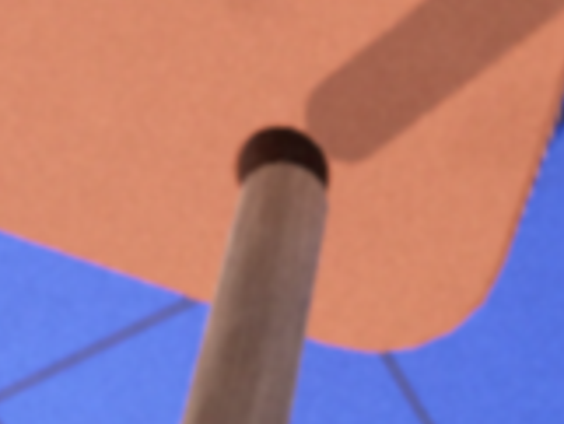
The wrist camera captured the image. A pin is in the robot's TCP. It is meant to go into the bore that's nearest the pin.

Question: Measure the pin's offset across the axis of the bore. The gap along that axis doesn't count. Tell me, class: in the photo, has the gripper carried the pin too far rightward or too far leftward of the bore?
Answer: It has carried it too far rightward.
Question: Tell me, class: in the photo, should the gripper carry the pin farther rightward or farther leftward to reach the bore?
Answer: It should carry it farther leftward.
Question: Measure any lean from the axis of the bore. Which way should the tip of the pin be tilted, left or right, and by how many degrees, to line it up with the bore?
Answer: Right, 7 degrees
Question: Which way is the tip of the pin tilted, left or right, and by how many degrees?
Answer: Left, 7 degrees
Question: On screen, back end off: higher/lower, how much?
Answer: Lower, 5°
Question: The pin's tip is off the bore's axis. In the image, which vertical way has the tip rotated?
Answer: Up
